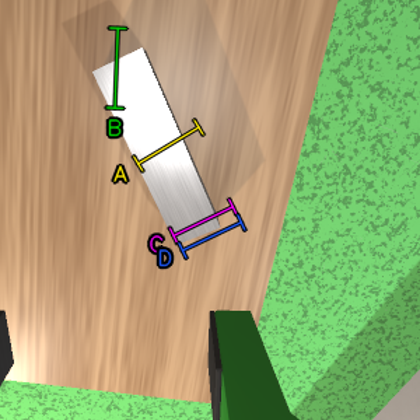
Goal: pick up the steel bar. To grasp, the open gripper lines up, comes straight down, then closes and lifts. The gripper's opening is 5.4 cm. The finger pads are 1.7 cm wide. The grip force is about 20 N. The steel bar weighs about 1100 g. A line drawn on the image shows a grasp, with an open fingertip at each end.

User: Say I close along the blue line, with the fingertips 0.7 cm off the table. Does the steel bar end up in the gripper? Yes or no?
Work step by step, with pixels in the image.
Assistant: Open fingertips: (182, 250) and (241, 222)
Way in: clear.
Between the pads: nothing. They close 0.3 cm to the side of it.
Answer: No
